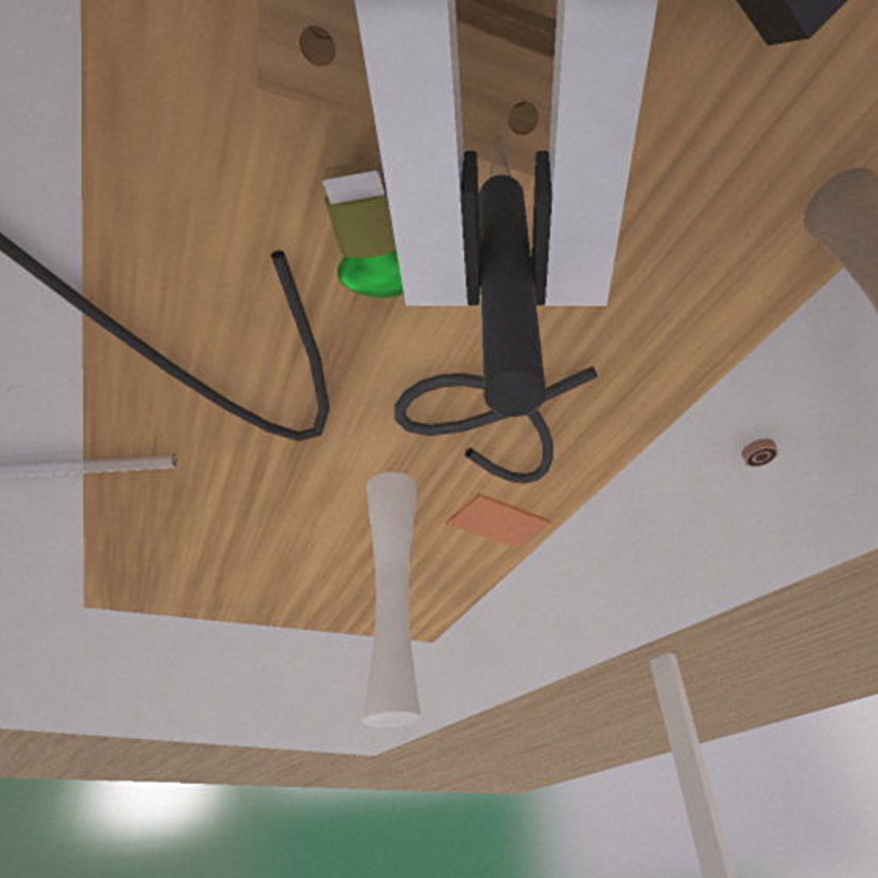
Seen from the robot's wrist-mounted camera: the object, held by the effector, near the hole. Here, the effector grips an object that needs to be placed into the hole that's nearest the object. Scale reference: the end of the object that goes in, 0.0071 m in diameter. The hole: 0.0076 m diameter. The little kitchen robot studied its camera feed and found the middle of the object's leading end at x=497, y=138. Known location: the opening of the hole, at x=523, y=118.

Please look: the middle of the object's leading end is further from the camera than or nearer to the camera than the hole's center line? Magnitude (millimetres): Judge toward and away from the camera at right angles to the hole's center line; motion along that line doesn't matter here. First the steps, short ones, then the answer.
Tip at x=497, y=138, hole at x=523, y=118
Gap along the axis ≈ 0.2 mm
Pushed straight in, it lands at x=497, y=138
Its miss has a component of 10.5 px further from the camera
Scale that way ≈ 4.3 px/mm
Offset = 10.5 / 4.3 = 2.4 mm
Final answer: Further, 2.4 mm
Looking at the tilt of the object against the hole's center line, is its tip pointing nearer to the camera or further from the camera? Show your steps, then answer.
If it were straight, the object would be seen about 25° from end-on
It's seen about 23° from end-on
Its back end leans 25 - 23 = 2° nearer to the camera, so its tip points further from the camera
Final answer: Further
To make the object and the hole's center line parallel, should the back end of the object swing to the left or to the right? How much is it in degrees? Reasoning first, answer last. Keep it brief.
Tip at x=497, y=138
50 mm back along its center line: x=505, y=251
If it were straight, that would be at x=521, y=257
The difference has a component of 13.9 px to the left
At about 4.98 px/mm, that's 13.9 / 4.98 = 2.8 mm
Its back end leans asin(2.8 / 50) = 3° that way, so its tip points to the right
Final answer: Right, 3°
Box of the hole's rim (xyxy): [508, 101, 538, 135]
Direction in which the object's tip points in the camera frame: [-0.04, -0.81, 0.58]
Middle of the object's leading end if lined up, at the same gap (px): x=523, y=119
